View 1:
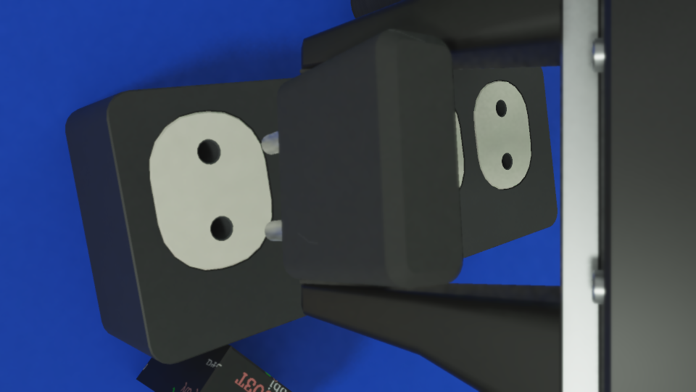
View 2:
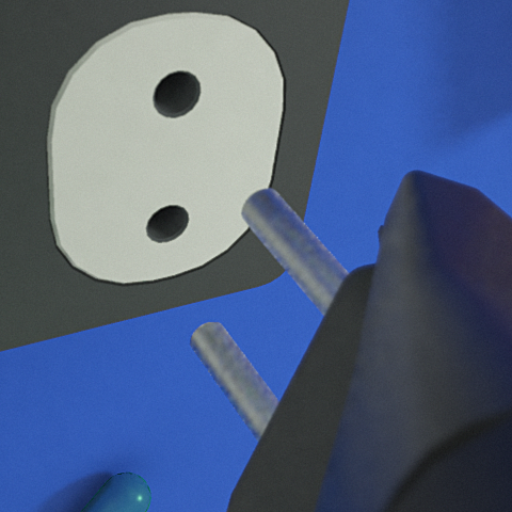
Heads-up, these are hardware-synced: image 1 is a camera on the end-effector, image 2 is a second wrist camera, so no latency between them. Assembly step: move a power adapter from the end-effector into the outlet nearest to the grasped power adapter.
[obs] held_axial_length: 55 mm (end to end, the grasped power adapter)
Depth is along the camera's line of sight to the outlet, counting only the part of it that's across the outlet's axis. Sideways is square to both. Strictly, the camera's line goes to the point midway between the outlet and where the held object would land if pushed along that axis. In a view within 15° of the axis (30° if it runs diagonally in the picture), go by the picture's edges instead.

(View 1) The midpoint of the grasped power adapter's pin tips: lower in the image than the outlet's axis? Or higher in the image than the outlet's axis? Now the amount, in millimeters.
0.4 mm higher
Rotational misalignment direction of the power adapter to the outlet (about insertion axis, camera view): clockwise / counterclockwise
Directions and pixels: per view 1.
clockwise
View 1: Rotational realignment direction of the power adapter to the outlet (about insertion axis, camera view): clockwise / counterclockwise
counterclockwise
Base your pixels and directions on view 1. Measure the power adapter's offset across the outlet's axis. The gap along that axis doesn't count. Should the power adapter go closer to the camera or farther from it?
Closer
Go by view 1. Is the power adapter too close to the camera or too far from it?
Too far
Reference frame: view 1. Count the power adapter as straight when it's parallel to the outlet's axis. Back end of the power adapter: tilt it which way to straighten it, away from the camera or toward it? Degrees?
Away from the camera, 6°
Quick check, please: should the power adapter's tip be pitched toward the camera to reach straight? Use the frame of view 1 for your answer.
Yes
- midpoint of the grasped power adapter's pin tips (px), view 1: [271, 187]
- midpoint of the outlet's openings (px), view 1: [215, 190]
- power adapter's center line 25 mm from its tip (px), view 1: [328, 176]
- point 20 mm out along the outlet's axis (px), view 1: [256, 189]
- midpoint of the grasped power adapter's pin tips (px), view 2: [228, 271]
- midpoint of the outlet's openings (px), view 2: [172, 163]
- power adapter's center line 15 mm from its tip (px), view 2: [306, 369]
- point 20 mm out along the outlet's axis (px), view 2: [246, 258]
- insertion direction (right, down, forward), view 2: [-0.51, -0.64, 0.58]
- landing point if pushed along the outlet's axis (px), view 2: [150, 166]
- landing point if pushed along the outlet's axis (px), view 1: [226, 188]
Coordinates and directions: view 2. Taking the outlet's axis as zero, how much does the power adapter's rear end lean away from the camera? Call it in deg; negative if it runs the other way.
7
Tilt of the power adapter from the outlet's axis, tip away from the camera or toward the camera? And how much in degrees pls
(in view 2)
7 degrees toward
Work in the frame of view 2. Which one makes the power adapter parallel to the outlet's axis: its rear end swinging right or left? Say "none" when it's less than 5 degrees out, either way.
none
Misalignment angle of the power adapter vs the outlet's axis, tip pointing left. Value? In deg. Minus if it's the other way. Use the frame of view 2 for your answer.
1
